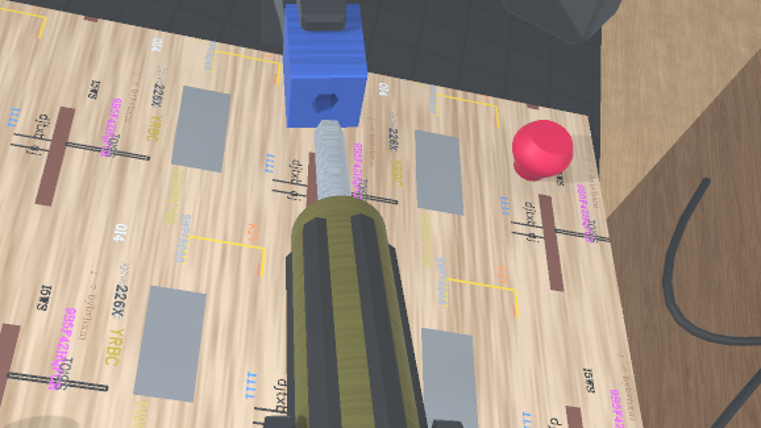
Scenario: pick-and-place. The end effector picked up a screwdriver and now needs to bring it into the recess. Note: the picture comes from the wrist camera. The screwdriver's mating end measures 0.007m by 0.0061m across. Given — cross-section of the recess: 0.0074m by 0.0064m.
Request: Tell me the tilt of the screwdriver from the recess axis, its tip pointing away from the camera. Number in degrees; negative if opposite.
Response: 21

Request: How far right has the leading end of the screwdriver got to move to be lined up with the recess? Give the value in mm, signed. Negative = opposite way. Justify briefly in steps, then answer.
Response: Tip at (328, 131), recess at (325, 103)
Gap along the axis ≈ 8.7 mm
Pushed straight in, it lands at (326, 103)
Its miss has a component of 0.2 px right
Scale that way ≈ 4.19 px/mm
Offset = 0.2 / 4.19 = 0.0 mm
Answer: 0.0

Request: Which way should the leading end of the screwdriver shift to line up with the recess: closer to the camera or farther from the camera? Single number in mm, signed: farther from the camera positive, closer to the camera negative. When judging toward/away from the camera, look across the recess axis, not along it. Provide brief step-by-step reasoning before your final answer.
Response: Tip at (328, 131), recess at (325, 103)
Gap along the axis ≈ 8.7 mm
Pushed straight in, it lands at (326, 103)
Its miss has a component of 0.4 px closer to the camera
Scale that way ≈ 3.03 px/mm
Offset = 0.4 / 3.03 = 0.1 mm
Answer: 0.1

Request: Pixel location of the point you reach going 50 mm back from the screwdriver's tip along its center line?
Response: (340, 256)

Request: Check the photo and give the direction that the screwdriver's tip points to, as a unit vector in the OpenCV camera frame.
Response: [0.01, -0.70, 0.72]

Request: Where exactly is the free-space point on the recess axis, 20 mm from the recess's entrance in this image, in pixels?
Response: (331, 170)

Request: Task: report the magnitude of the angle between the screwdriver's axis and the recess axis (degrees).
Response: 21 deg
